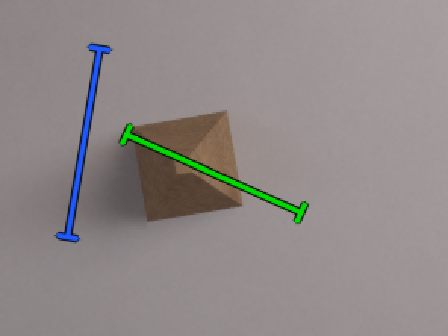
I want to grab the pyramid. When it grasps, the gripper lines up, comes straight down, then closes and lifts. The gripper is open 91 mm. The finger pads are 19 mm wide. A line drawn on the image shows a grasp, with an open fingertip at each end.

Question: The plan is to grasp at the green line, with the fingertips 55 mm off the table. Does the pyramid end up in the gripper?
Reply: Yes.
